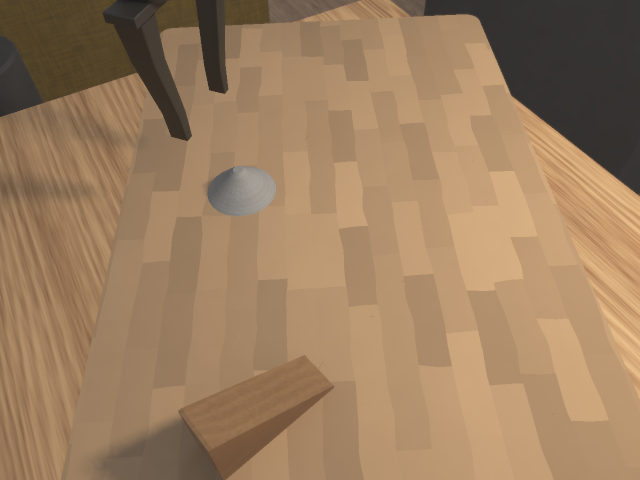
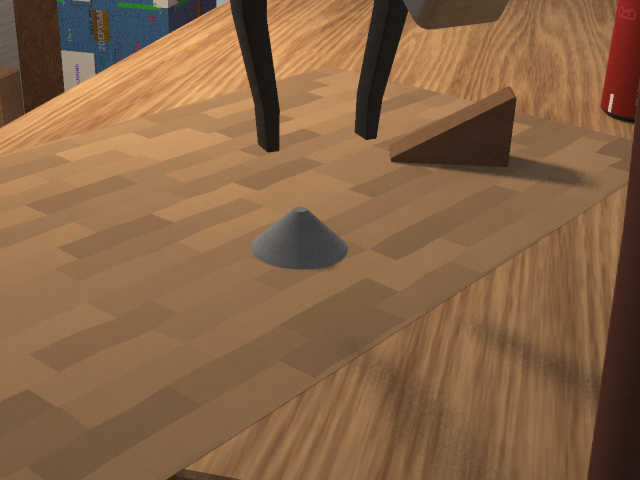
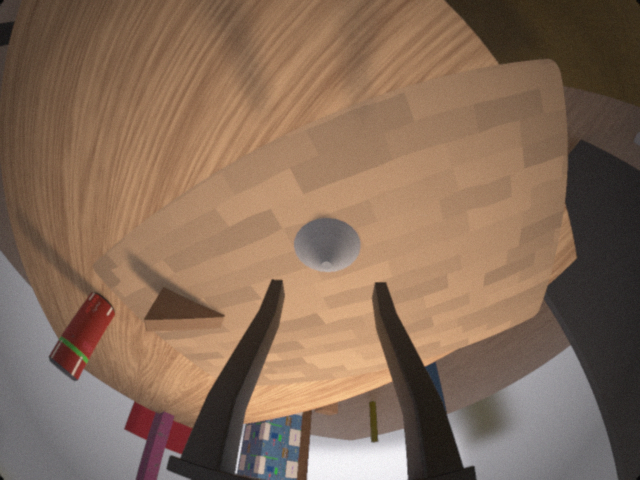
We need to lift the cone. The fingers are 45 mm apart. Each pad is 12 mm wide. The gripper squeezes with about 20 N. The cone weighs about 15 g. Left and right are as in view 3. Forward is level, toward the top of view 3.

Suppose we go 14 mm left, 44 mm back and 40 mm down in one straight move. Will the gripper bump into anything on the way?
No.
